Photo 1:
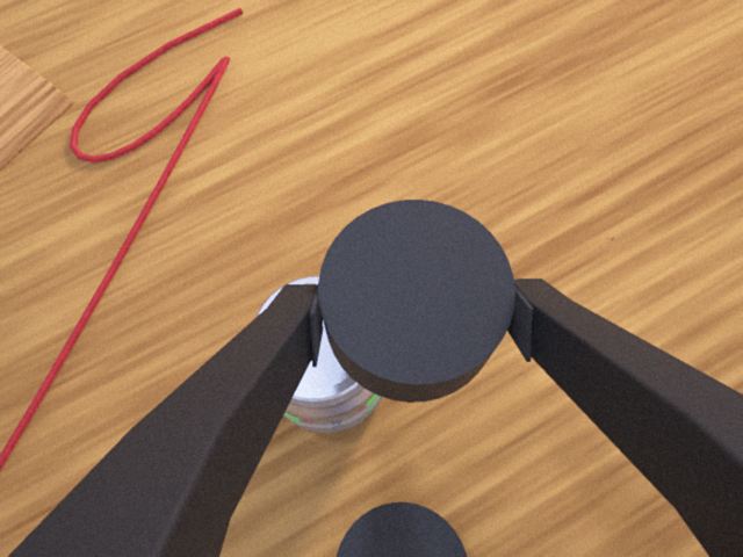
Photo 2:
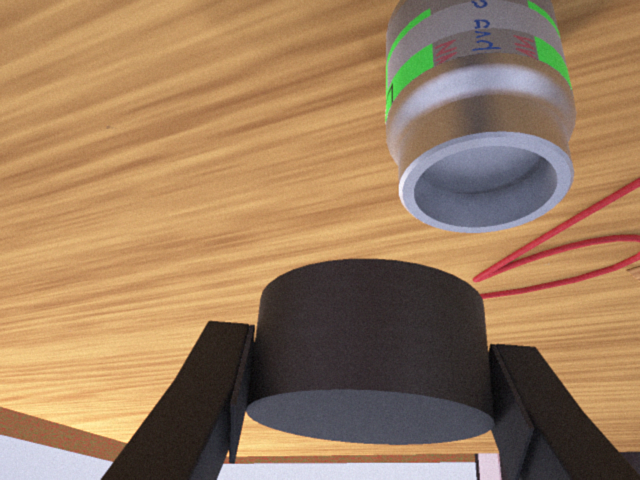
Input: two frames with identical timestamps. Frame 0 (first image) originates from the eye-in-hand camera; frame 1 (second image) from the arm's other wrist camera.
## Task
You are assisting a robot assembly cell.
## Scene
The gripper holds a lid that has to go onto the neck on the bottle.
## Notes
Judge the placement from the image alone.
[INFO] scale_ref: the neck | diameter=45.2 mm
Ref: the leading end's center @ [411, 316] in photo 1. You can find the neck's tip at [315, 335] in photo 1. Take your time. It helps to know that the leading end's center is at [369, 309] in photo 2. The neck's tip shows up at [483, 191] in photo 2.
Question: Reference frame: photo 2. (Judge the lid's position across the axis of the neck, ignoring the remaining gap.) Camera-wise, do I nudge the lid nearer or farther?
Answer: farther

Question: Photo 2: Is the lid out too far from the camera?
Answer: No

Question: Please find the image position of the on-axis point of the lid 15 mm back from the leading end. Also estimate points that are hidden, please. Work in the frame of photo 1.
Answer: [414, 299]

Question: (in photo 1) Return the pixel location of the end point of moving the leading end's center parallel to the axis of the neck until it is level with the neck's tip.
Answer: [404, 350]

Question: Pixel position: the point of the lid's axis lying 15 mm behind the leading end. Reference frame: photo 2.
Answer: [368, 375]

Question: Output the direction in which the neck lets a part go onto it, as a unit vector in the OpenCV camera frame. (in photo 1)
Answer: [0.01, 0.34, 0.94]

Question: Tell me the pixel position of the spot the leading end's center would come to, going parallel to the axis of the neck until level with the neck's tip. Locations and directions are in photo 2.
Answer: [372, 168]

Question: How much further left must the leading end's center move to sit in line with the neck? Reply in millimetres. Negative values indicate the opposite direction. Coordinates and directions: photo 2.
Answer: -28

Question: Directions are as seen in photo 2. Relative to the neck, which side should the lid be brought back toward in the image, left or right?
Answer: Right

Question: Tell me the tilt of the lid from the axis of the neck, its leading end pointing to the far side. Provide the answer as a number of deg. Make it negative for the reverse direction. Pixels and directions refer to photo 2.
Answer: -0.7

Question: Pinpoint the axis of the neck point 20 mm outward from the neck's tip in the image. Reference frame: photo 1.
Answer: [309, 319]
